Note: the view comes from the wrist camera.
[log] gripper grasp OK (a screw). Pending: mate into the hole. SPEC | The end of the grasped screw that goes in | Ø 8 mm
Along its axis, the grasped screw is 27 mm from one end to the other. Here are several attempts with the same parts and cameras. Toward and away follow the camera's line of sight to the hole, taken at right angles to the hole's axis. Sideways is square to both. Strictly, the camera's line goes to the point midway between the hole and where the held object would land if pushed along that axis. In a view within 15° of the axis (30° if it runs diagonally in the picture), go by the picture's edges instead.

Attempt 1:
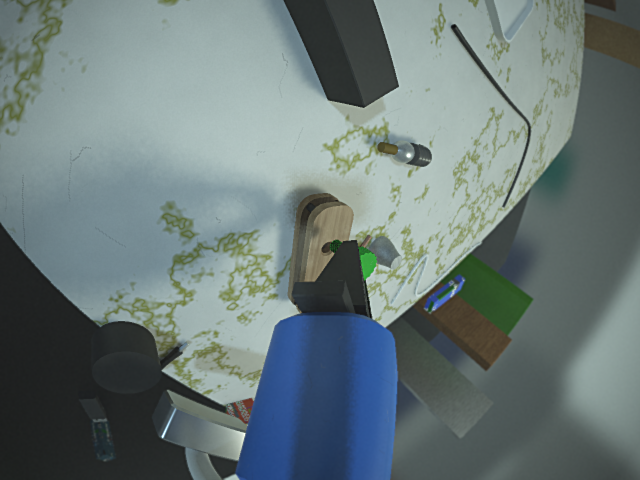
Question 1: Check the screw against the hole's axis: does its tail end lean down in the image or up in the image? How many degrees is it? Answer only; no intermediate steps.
1° up

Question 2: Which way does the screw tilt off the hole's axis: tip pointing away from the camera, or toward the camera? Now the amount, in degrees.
4° away

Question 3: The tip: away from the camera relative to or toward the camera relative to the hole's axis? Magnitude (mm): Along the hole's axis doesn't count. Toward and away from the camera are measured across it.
11.9 mm toward

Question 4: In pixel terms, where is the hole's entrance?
(328, 248)

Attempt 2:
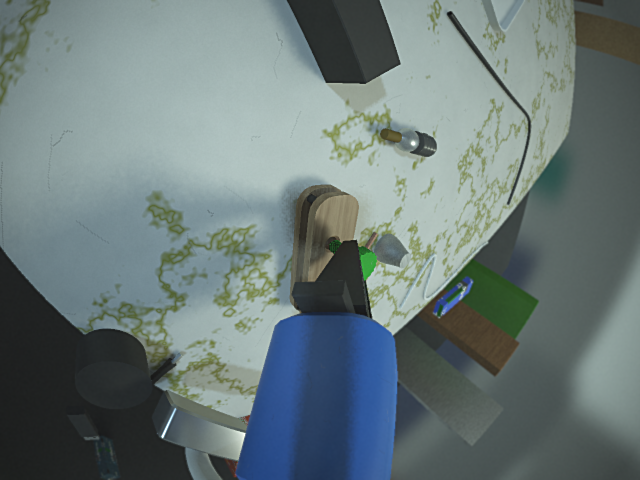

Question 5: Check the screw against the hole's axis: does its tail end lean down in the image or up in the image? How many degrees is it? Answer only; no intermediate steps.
0°

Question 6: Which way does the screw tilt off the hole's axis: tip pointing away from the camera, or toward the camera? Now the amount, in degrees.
0°

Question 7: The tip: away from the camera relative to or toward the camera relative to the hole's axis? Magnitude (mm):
0.0 mm

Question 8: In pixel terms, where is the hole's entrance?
(332, 244)

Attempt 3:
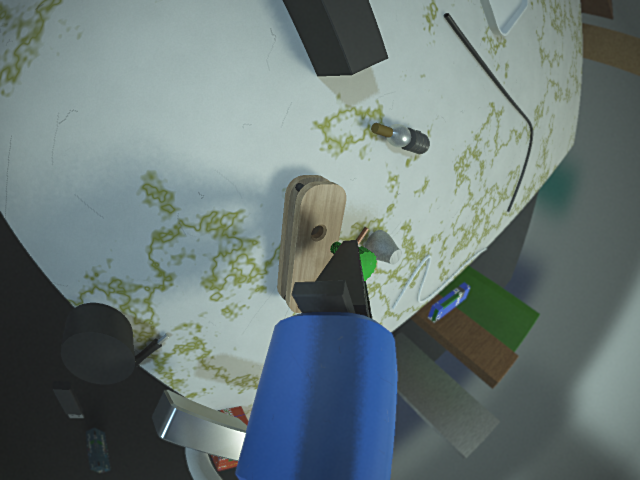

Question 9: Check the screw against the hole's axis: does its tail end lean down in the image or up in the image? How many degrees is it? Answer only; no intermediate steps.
2° up

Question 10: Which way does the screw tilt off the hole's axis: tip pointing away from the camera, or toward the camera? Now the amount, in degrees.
4° away

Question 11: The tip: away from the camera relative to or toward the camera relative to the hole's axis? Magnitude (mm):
7.9 mm away

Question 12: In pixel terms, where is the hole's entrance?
(318, 232)

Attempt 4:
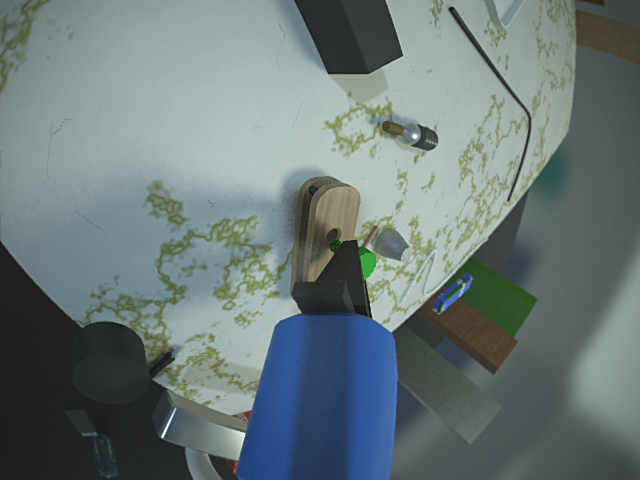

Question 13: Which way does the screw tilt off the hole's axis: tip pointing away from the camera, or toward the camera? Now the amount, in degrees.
2° away

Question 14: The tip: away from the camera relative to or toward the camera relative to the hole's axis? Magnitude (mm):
2.9 mm away

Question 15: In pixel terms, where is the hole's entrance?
(333, 236)

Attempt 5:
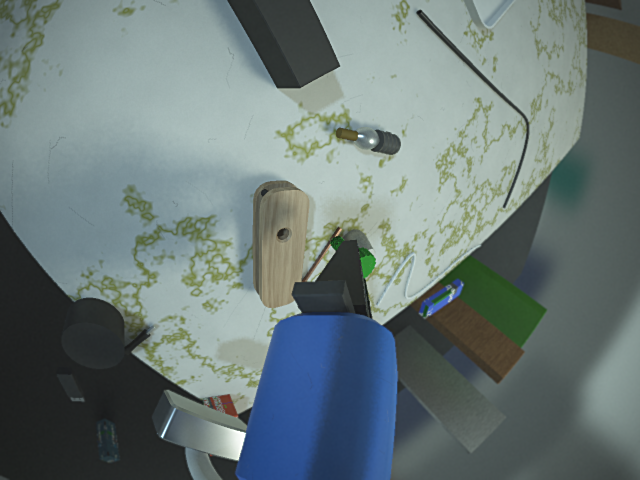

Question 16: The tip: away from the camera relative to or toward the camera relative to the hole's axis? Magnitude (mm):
7.5 mm away

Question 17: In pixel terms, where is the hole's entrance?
(284, 235)
